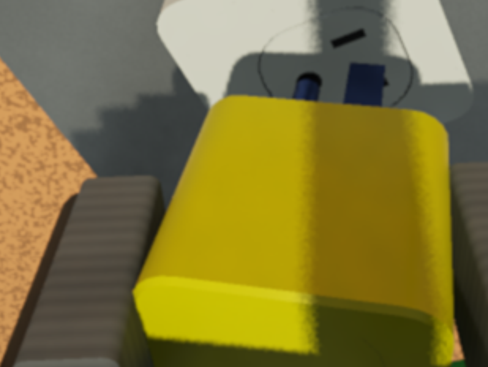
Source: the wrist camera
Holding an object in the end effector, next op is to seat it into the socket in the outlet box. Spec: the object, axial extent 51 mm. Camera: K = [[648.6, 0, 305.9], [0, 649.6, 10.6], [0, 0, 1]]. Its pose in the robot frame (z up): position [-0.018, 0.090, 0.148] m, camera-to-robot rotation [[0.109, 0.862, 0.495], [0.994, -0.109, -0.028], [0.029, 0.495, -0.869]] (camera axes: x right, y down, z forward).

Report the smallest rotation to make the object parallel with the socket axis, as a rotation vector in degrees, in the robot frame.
[-11, -3, 0]
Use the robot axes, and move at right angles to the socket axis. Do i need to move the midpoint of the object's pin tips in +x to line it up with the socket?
Yes
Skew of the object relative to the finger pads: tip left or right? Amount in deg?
Right, 11°
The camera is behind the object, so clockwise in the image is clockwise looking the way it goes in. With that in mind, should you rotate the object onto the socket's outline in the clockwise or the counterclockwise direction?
Rotate it in the counterclockwise direction.
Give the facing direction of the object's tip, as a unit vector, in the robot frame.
[-0.05, 0.19, -0.98]
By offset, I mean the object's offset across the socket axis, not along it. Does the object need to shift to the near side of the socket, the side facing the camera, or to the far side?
far
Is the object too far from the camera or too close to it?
Too close to the camera, by 1.9 mm.
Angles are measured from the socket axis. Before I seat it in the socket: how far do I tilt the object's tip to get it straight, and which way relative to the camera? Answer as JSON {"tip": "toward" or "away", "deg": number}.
{"tip": "away", "deg": 3}
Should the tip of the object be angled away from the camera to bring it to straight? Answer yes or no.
yes
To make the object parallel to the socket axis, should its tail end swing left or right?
Right
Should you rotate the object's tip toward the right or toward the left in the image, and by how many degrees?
Toward the left, 11°
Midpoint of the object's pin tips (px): (339, 90)
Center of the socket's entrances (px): (336, 72)
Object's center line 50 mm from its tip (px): (291, 355)
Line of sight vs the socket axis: 35°
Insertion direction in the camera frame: [-0.03, -0.49, 0.87]
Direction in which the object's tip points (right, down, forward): [0.16, -0.55, 0.82]
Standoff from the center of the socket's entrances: 8.6 mm
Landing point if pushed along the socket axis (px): (336, 64)
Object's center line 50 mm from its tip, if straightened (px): (370, 344)
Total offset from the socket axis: 1.9 mm
